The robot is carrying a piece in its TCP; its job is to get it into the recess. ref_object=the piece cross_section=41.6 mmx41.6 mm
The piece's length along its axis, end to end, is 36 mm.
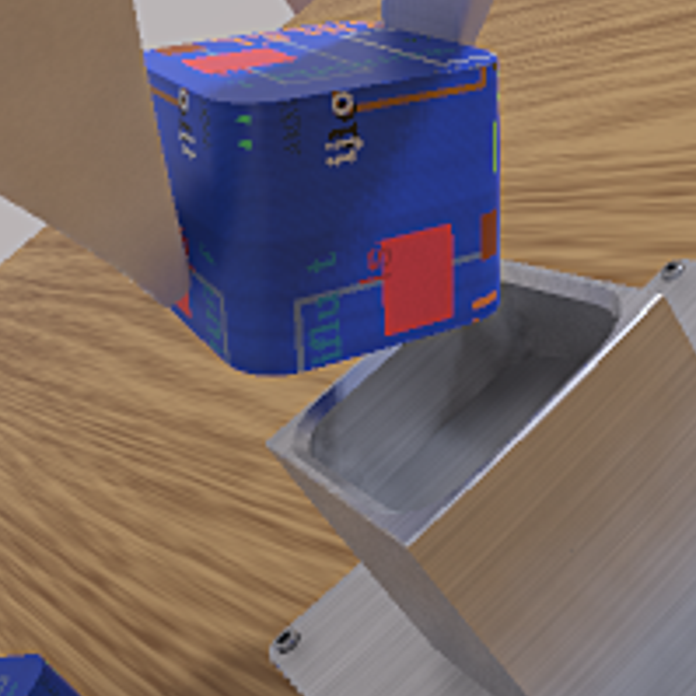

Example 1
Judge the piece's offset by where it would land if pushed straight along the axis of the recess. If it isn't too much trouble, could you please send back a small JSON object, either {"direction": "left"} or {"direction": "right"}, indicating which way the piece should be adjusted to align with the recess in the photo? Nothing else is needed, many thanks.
{"direction": "right"}

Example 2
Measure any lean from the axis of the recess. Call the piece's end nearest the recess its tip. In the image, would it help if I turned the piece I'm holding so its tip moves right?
Yes
